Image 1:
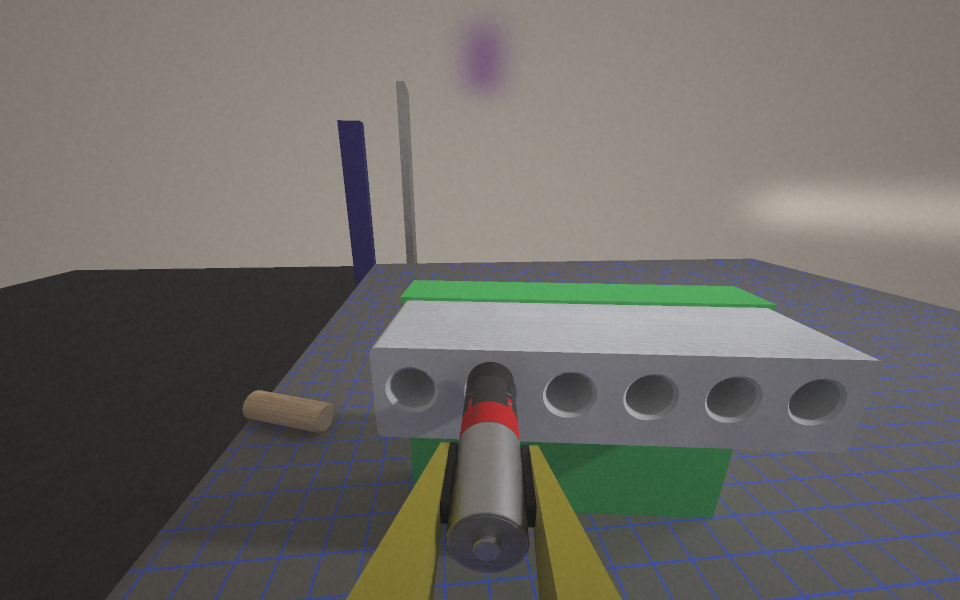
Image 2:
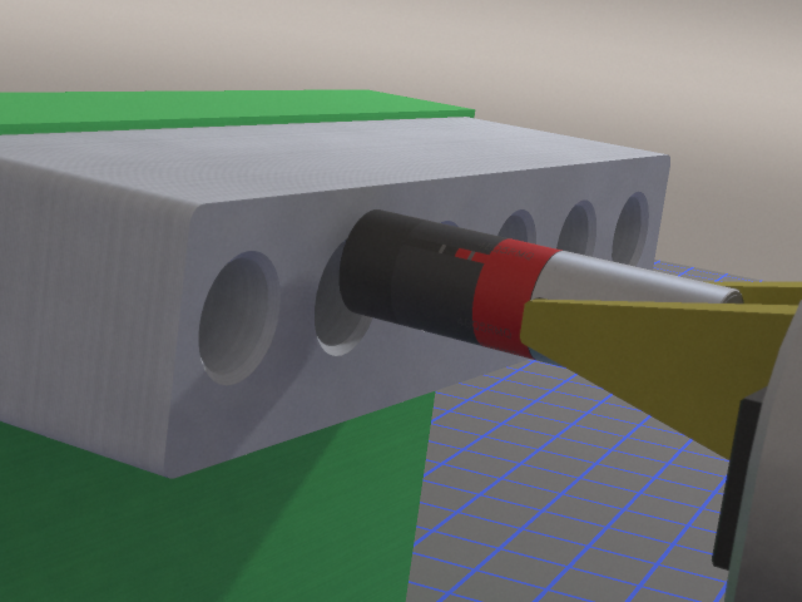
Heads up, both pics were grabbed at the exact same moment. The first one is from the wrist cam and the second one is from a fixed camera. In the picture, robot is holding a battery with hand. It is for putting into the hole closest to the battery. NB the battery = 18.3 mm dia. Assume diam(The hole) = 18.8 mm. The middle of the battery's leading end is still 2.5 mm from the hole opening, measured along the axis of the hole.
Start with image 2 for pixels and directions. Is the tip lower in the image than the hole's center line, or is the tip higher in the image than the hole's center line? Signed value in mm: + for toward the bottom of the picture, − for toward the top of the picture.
-6
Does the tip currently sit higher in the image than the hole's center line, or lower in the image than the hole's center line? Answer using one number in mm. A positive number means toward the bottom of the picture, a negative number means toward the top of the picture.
-6
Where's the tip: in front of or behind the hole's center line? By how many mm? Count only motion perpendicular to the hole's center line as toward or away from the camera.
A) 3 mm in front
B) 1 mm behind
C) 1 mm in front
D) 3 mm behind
C
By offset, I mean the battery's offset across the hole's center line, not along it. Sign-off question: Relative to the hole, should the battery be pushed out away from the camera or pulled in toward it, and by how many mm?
Out away from the camera, 1 mm
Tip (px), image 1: x=490, y=382
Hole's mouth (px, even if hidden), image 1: x=490, y=392
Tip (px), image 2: x=366, y=261
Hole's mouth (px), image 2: x=349, y=295
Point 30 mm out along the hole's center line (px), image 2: x=502, y=334
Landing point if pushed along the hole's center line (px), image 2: x=354, y=258
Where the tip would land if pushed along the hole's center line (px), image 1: x=490, y=378
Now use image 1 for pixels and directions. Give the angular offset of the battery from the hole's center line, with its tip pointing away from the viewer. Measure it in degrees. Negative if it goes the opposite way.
0.0
